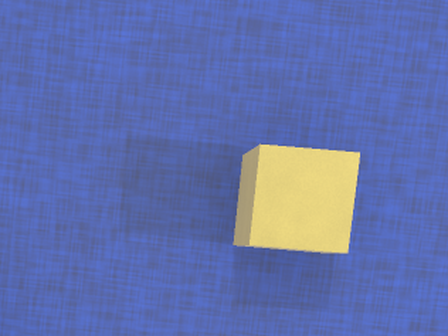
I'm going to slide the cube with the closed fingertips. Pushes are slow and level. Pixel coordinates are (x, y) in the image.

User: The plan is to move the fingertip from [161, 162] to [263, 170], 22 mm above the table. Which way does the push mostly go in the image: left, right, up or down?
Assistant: right

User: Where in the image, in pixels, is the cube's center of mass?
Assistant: [292, 201]

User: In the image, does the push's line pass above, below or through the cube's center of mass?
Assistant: Above it

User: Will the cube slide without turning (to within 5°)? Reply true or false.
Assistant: false
